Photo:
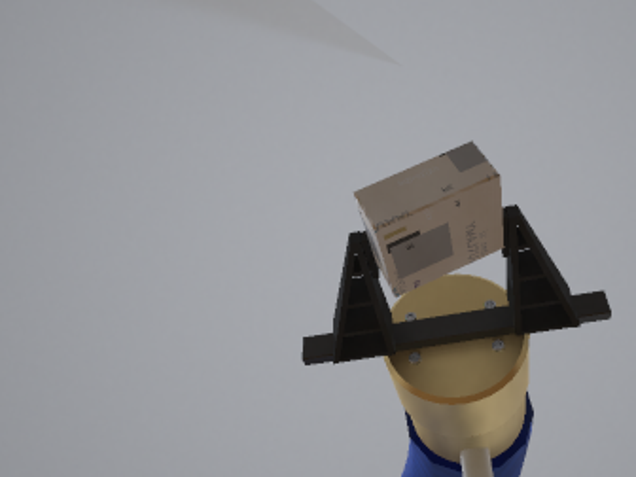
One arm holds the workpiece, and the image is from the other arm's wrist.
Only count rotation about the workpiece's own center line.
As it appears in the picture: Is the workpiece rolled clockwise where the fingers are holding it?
no
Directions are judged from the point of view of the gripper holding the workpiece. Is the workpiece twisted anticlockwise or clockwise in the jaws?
clockwise
